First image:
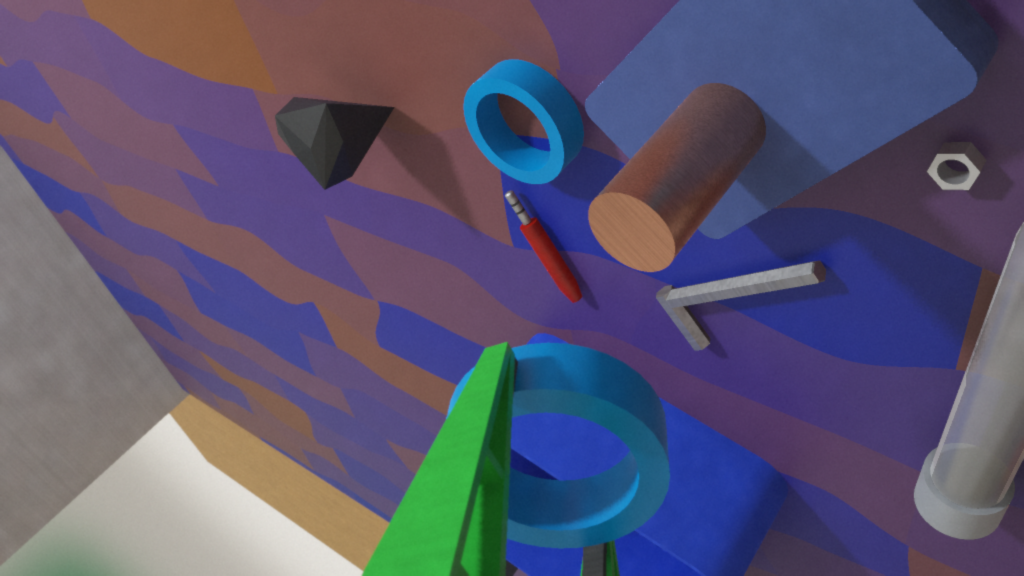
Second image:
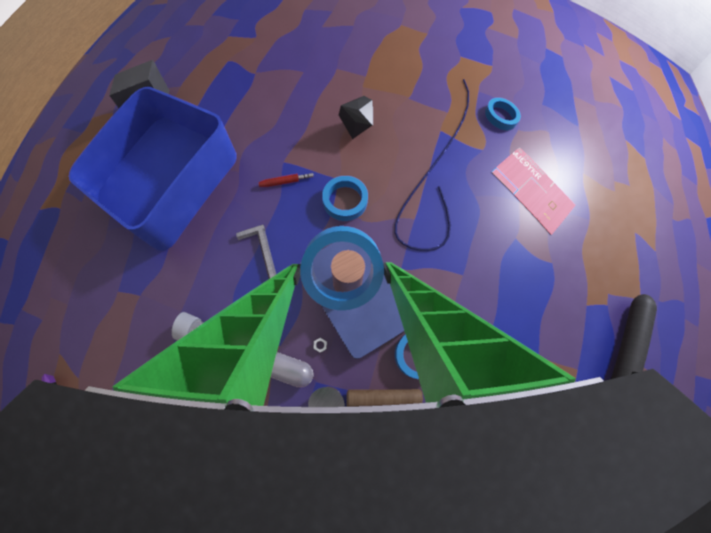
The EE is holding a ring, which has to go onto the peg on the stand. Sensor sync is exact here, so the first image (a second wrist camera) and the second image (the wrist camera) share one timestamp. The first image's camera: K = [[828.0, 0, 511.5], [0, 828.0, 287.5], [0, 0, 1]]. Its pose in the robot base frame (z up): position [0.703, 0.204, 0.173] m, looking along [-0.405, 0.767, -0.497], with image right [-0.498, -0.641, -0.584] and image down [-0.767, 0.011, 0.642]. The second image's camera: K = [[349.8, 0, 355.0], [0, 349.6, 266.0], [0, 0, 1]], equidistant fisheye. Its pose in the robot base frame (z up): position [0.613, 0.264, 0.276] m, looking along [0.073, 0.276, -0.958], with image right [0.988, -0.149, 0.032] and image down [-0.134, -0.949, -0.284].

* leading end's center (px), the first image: [556, 425]
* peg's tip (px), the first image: [630, 233]
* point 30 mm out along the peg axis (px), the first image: [554, 323]
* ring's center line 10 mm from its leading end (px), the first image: [552, 467]
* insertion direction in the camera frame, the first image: [0.58, -0.64, 0.50]
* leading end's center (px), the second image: [342, 264]
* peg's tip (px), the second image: [348, 266]
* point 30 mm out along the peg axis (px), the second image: [348, 251]
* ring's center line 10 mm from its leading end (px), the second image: [342, 271]
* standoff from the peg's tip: 51 mm
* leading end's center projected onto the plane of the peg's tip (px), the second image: [342, 287]
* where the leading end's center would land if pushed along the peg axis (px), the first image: [691, 250]

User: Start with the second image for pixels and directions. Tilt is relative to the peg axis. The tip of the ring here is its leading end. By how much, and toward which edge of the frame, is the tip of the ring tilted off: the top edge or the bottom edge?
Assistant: 34° toward the top edge

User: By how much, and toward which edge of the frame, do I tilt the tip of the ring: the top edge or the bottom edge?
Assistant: 34° toward the bottom edge

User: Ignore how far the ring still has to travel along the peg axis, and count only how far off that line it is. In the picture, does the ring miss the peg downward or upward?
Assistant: It misses downward in the picture.

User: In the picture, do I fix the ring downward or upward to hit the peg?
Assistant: Fix it upward in the picture.

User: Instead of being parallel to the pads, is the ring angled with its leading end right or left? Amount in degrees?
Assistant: 0 deg
